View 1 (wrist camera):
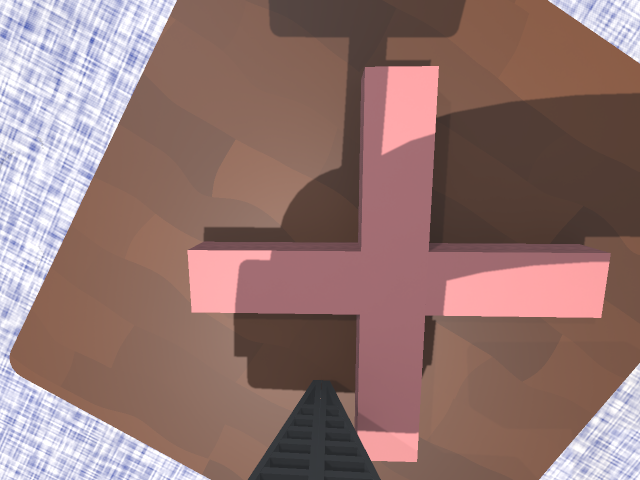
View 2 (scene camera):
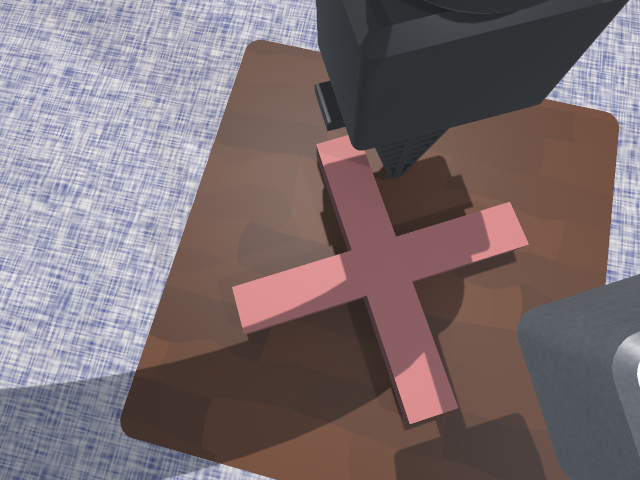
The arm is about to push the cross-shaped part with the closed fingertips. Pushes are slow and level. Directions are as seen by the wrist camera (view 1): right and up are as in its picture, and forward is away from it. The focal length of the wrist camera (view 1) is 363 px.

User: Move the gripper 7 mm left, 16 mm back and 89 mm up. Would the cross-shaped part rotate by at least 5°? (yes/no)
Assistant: yes

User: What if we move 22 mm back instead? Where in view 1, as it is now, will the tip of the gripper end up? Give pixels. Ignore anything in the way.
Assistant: (321, 415)
